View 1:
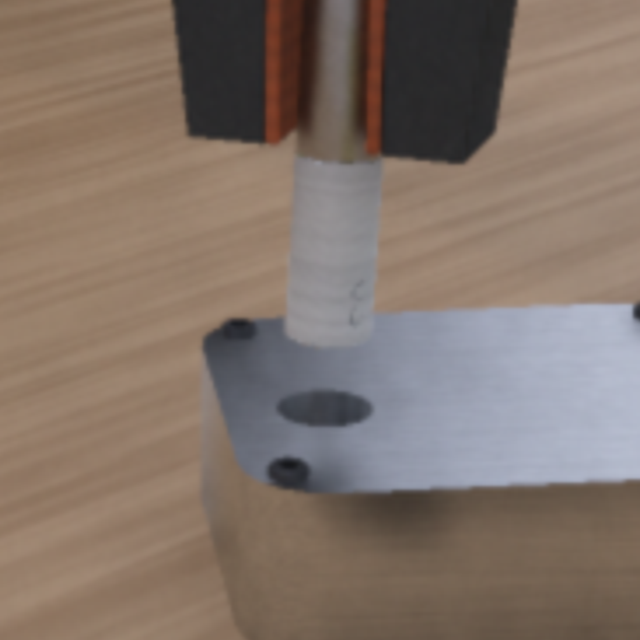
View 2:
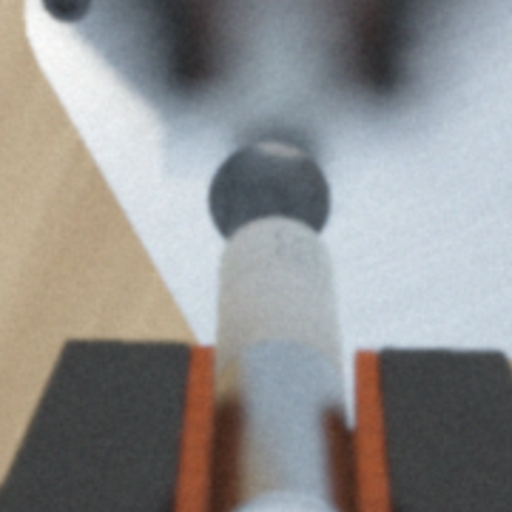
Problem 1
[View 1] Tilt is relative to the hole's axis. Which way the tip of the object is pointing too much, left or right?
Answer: It points too much to the left.

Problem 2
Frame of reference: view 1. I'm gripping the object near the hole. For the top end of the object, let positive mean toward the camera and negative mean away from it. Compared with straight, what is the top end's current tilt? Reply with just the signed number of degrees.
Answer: -2

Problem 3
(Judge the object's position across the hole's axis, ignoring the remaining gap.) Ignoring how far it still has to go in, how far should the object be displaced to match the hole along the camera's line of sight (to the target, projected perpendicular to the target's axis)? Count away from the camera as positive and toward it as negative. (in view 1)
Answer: +1.8 mm
